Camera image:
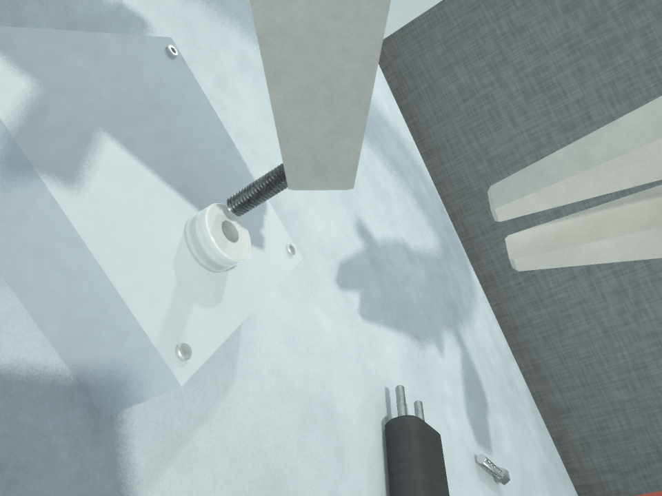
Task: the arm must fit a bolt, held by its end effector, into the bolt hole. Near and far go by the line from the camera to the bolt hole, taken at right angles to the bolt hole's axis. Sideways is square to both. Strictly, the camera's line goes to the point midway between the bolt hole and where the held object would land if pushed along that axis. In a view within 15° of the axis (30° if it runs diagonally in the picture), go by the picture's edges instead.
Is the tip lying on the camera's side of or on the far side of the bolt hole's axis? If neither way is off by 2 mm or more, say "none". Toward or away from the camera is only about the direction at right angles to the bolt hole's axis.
far side
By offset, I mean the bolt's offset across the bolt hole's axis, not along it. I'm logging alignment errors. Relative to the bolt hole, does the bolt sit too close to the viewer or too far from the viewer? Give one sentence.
It sits too far from the viewer.
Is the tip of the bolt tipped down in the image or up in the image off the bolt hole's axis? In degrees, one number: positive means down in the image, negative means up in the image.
+1
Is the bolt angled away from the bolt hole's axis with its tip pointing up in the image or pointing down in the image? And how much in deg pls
1 deg down
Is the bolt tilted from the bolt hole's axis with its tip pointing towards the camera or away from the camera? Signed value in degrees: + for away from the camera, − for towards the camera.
+2
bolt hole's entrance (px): (230, 231)
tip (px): (233, 207)
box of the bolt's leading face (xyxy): [225, 198, 241, 217]
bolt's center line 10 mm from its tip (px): (261, 190)
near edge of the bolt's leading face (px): (228, 210)
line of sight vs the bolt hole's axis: 56 deg
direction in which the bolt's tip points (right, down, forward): [-0.79, 0.40, 0.46]
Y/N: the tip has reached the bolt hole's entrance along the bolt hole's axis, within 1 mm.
no
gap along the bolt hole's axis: 0.28 cm
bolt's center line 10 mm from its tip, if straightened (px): (262, 190)
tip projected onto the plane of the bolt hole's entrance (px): (226, 212)
